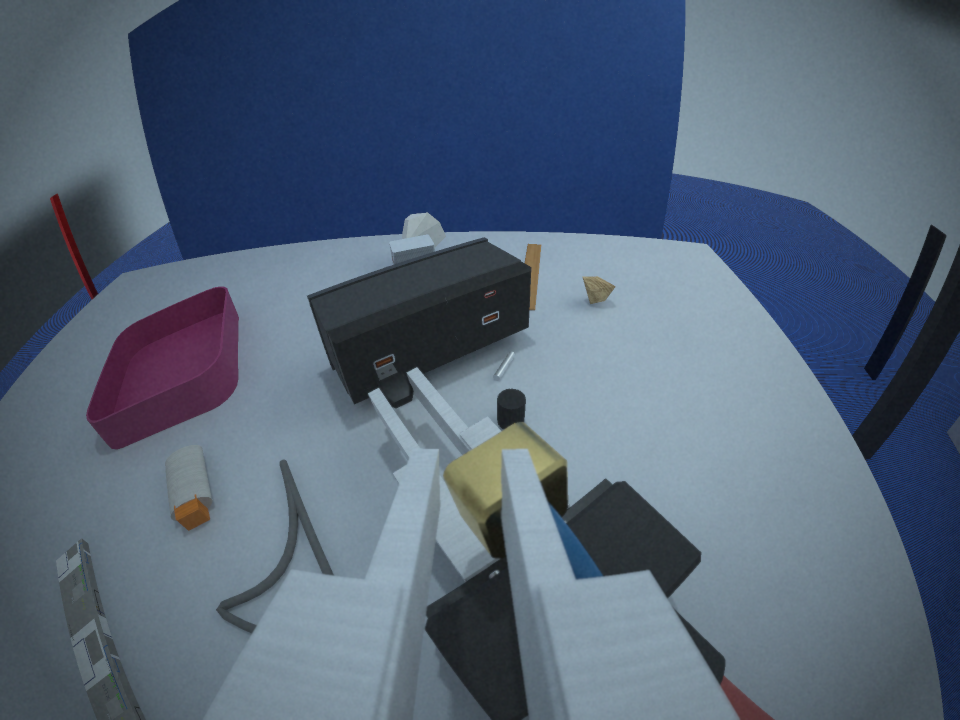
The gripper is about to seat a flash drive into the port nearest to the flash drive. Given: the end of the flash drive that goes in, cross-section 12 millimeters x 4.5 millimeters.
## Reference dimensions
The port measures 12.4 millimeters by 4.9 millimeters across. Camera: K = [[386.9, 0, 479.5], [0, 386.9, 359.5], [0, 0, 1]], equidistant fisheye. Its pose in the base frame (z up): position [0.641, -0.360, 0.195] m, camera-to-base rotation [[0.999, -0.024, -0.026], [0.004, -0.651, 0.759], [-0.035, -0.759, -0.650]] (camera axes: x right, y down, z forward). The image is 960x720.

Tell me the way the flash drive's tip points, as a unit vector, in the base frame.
[-0.50, 0.86, 0.03]
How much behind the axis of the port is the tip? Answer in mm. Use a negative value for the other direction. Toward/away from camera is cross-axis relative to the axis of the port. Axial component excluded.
+2
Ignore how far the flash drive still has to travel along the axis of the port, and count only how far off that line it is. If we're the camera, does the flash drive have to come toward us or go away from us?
toward us
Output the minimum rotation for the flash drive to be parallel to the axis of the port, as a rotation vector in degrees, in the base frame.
[-1, -1, 3]
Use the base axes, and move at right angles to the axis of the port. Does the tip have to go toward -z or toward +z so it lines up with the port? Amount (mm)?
+z, 2 mm
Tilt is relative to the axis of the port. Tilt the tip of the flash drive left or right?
Left
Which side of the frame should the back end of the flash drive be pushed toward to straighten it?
Right
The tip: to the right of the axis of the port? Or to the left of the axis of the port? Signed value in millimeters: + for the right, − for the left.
-3
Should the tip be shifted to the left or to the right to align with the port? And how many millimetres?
Right, 3 mm
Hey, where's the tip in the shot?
[384, 369]
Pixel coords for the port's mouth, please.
[384, 361]
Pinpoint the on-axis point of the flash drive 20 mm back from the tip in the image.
[395, 388]
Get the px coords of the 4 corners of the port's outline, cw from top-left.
[374, 362], [392, 355], [393, 361], [376, 368]
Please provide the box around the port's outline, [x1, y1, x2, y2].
[374, 355, 393, 368]
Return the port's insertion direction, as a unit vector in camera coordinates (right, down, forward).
[-0.55, -0.53, 0.65]
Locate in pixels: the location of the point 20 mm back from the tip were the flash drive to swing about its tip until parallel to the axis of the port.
[396, 387]
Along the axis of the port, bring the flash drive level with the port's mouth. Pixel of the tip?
[382, 365]
